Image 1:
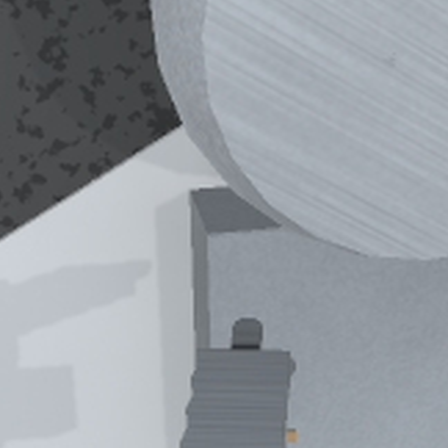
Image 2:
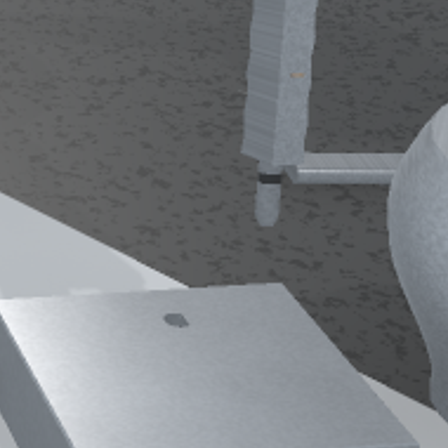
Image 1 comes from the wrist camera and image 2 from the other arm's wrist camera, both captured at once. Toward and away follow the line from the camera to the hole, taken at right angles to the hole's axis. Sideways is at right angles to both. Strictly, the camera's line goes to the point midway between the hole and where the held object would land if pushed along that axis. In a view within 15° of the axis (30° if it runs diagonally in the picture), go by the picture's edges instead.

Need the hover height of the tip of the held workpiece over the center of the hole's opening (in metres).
0.012 m
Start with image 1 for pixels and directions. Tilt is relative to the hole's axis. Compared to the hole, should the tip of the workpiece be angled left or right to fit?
Left.
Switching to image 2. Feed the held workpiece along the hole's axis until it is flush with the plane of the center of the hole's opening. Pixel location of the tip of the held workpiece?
[251, 292]
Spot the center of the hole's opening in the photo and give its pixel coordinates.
[177, 320]
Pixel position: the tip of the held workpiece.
[266, 224]
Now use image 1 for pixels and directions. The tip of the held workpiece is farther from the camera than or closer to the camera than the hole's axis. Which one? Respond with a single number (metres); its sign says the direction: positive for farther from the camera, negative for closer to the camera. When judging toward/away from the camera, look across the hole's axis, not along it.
-0.016
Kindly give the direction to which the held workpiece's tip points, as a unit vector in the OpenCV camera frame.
[0.02, -0.51, 0.86]
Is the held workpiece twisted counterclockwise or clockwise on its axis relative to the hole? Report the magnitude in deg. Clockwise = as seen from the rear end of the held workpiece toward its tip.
Can't tell exactly from this view: somewhere between 17 degrees clockwise and 11 degrees counterclockwise. A closer look or another angle would help.
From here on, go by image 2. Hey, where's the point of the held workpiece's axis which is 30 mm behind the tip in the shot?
[283, 18]
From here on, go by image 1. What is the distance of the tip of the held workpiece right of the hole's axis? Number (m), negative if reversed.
-0.002
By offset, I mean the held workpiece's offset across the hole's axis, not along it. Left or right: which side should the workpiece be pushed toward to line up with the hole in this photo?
right
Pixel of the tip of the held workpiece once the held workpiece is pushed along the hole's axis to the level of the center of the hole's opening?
[230, 276]
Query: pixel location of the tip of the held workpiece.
[248, 322]
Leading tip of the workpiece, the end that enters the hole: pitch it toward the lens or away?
Toward the lens
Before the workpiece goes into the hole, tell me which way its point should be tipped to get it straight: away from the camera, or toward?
Toward
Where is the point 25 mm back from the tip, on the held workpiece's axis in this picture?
[234, 446]
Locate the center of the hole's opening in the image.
[280, 367]
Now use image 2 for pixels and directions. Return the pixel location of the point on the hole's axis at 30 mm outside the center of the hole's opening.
[213, 133]
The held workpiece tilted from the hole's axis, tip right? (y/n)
Yes
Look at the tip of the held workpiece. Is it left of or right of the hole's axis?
Right
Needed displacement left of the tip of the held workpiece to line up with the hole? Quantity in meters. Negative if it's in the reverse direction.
0.010
